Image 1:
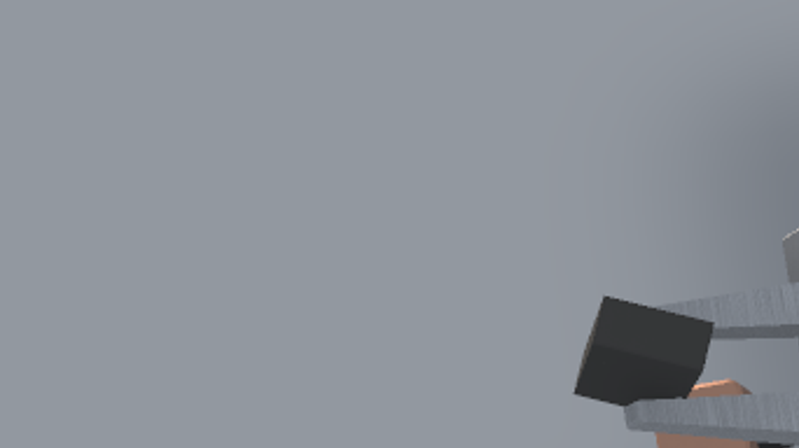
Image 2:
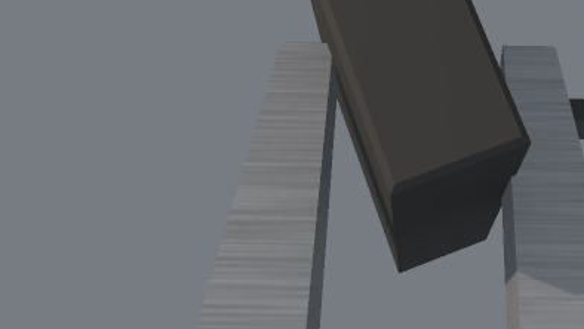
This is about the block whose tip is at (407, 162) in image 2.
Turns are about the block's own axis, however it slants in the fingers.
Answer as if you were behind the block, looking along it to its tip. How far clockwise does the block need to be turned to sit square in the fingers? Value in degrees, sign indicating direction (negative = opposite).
21
